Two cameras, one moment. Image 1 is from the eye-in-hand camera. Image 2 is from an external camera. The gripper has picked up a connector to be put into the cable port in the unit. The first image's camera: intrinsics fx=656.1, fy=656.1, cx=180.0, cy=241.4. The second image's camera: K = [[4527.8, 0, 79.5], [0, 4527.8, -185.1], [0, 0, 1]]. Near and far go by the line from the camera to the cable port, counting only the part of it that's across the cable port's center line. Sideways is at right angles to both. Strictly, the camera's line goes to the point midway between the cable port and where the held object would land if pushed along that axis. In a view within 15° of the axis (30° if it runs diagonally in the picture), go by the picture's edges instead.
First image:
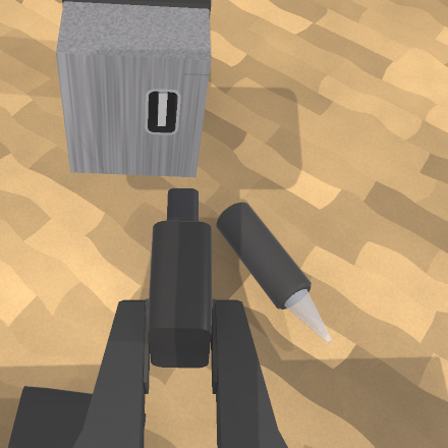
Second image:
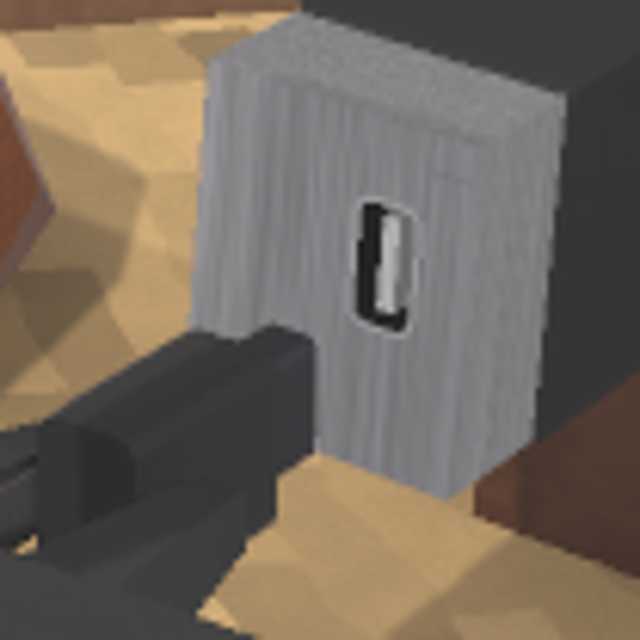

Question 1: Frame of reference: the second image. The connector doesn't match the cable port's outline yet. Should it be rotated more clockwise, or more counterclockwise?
It should be rotated more clockwise.

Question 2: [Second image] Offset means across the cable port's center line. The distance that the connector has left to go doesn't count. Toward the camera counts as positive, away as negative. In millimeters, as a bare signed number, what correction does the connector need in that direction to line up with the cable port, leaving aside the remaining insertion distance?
-1.9

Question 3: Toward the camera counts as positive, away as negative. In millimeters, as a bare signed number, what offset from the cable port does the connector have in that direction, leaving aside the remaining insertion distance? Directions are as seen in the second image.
1.9

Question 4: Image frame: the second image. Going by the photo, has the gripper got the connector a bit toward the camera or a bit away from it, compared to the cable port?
A bit toward the camera, 1.9 mm.

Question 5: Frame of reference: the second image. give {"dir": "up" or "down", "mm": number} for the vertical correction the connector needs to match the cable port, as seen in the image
{"dir": "up", "mm": 5.5}

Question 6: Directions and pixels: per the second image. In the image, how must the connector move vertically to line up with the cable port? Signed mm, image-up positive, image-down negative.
+5.5 mm

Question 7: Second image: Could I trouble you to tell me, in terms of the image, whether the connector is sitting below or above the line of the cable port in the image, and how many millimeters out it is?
Below, 5.5 mm
